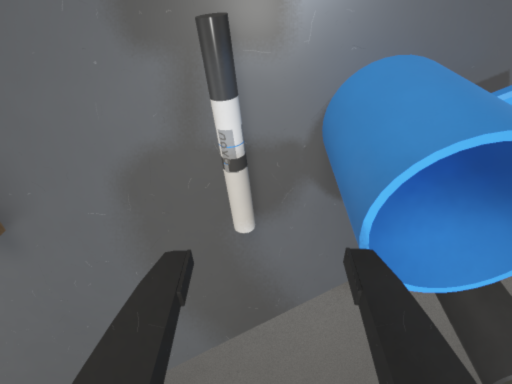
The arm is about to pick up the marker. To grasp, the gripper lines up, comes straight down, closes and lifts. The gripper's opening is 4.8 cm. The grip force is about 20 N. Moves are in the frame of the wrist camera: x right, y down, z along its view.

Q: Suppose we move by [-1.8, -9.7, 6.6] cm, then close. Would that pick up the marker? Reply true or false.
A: true
